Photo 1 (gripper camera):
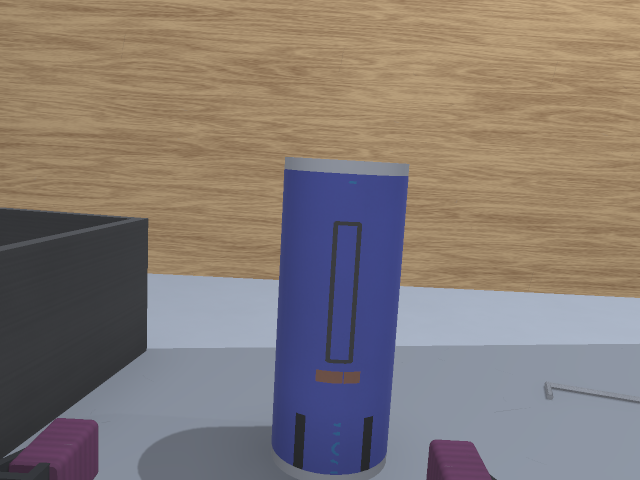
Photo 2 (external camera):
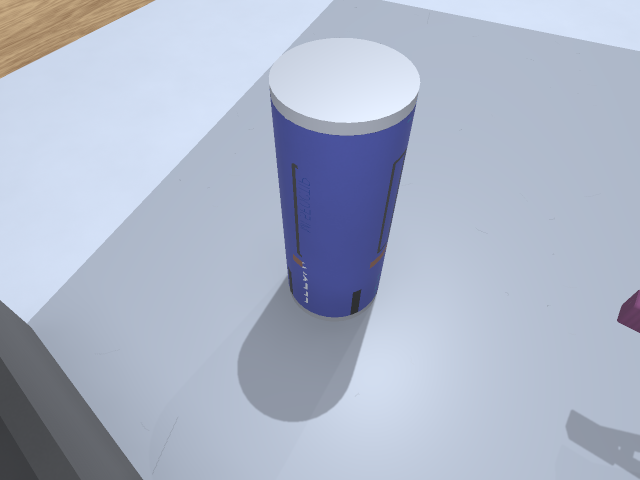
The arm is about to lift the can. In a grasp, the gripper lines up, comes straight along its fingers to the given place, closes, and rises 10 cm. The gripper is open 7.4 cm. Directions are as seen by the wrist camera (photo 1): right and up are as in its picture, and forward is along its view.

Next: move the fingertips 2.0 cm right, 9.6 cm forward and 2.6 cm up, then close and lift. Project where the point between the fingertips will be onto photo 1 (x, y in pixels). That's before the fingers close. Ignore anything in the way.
(337, 298)

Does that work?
No
